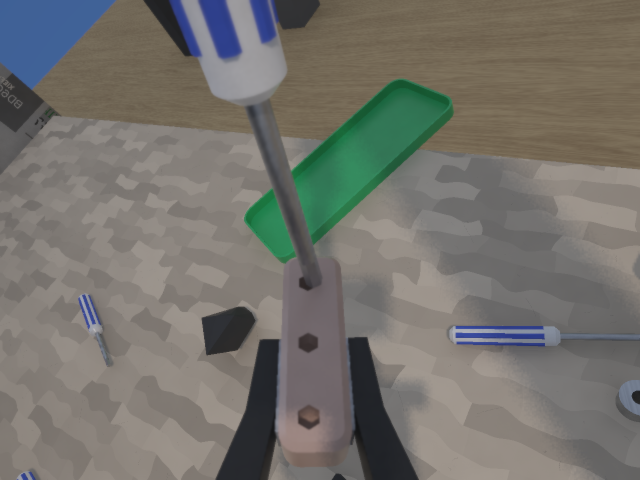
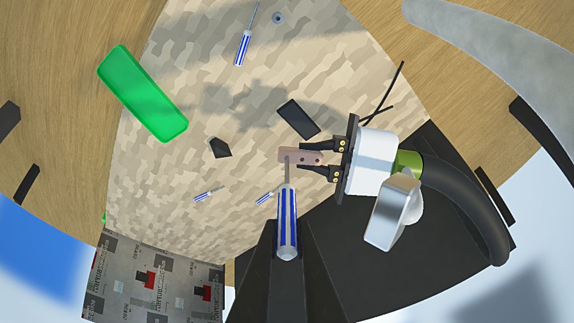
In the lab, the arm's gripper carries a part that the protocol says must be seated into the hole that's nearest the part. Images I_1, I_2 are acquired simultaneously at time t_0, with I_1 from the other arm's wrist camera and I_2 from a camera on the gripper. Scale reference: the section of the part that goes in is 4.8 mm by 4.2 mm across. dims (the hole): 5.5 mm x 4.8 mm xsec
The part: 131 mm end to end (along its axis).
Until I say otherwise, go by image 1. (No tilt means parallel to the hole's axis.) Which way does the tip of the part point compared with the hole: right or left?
Right
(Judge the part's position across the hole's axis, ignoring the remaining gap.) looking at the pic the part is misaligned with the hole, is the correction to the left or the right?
to the left
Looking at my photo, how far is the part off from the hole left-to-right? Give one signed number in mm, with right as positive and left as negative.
+2 mm
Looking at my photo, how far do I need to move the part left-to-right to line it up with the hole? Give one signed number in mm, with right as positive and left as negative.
-2 mm
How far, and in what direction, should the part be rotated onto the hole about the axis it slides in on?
8 degrees counterclockwise
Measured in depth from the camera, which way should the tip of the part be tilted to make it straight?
Away from the camera
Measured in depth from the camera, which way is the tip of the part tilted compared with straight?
Toward the camera
